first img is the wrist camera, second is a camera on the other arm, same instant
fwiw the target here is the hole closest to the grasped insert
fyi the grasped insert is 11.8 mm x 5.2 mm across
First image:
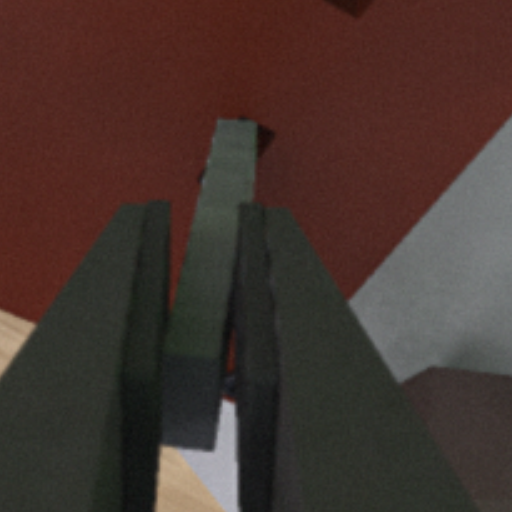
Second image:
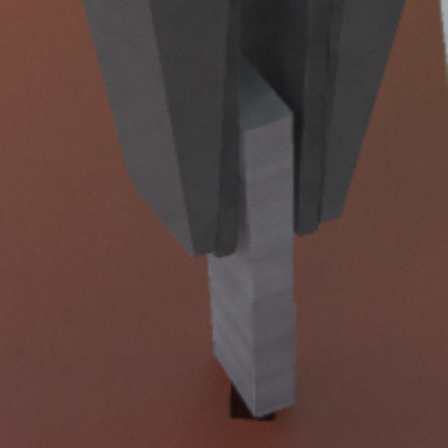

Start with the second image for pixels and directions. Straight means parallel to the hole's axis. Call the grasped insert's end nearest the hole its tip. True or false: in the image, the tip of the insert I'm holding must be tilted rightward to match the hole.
False
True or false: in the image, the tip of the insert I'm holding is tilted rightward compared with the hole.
True
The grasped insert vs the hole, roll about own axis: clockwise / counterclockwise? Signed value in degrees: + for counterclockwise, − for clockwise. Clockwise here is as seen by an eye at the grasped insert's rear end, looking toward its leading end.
28
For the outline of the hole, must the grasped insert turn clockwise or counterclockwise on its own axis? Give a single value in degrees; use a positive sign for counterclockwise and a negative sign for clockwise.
-28
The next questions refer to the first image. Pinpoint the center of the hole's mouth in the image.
(235, 157)
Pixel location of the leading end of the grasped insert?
(235, 159)
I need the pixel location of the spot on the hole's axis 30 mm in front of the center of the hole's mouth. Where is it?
(232, 325)
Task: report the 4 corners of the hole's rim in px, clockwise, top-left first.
(240, 114), (277, 133), (231, 197), (195, 181)
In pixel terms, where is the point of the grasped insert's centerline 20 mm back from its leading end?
(217, 255)
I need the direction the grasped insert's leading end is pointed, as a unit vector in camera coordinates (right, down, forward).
[0.11, -0.48, 0.87]
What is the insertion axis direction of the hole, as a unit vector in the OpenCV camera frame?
[0.02, -0.53, 0.85]
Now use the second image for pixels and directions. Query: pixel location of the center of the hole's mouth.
(253, 381)
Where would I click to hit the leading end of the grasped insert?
(253, 376)
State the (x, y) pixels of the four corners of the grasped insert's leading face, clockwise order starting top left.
(212, 351), (251, 337), (296, 402), (255, 418)
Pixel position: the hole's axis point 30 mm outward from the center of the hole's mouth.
(276, 189)
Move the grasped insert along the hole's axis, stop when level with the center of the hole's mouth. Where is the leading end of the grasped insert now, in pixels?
(253, 380)
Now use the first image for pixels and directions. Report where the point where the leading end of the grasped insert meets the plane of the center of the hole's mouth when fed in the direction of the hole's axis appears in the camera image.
(235, 156)
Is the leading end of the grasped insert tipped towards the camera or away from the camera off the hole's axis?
away
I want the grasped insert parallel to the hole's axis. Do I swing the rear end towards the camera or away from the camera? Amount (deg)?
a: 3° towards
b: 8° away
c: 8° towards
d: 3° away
d
